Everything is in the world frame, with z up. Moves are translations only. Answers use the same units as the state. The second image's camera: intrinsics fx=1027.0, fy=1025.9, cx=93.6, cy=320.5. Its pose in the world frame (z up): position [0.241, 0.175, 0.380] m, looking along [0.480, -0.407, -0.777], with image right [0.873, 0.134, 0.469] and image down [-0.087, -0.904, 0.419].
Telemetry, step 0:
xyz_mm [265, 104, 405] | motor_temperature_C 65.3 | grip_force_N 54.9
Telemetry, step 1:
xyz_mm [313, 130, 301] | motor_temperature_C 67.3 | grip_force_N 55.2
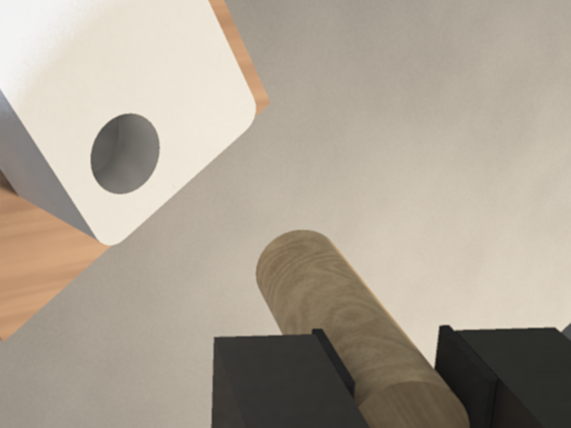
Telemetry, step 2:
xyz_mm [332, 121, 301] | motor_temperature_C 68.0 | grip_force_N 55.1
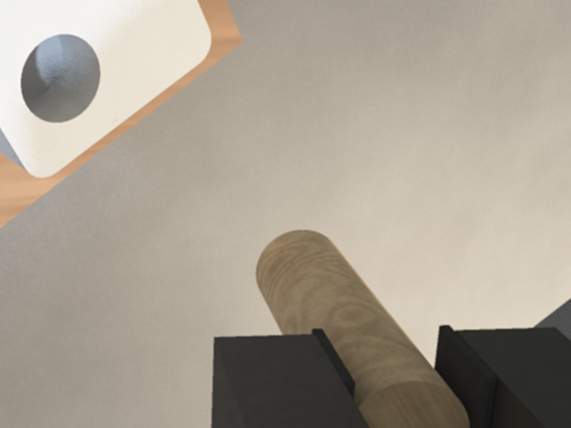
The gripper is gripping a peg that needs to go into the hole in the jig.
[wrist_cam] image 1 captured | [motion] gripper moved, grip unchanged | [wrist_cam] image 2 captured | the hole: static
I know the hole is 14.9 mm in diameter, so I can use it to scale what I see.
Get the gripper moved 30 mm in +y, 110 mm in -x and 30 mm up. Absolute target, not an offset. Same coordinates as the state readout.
[222, 151, 331]
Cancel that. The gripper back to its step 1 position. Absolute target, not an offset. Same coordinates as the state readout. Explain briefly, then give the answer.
Now at [332, 121, 301]
Move by [-19, 9, 0]
x: 332 - 19 = 313
y: 121 + 9 = 130
z: 301 + 0 = 301
So: [313, 130, 301]
